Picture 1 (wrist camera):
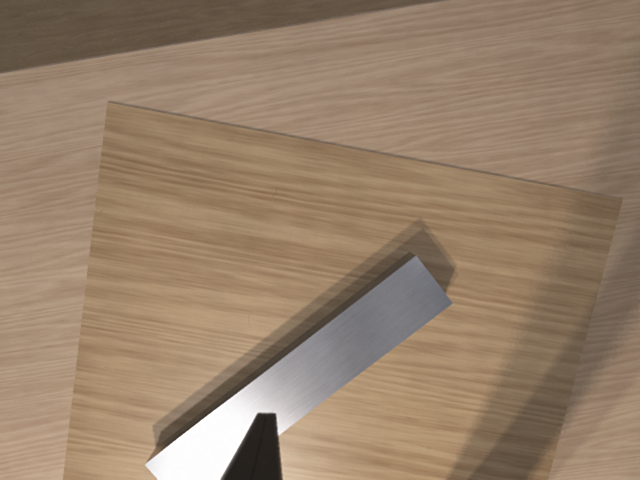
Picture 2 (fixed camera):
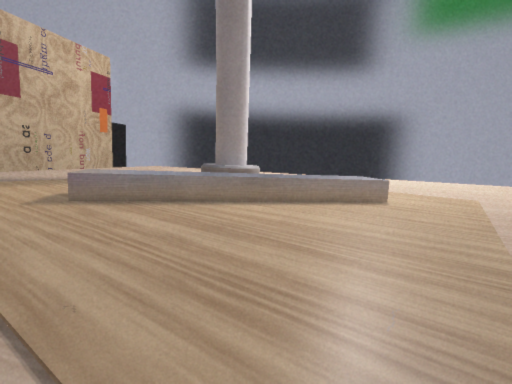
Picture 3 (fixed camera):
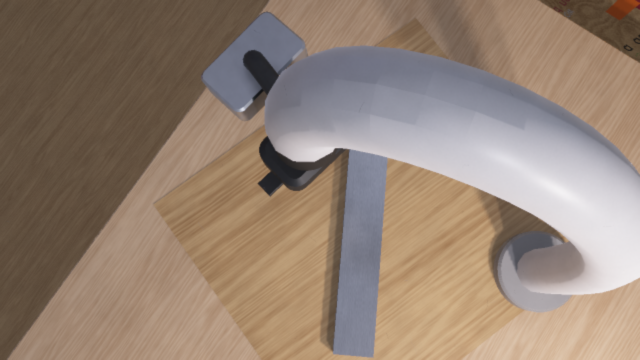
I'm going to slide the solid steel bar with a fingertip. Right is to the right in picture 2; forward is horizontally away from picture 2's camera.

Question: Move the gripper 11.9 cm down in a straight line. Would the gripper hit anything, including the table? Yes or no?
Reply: No
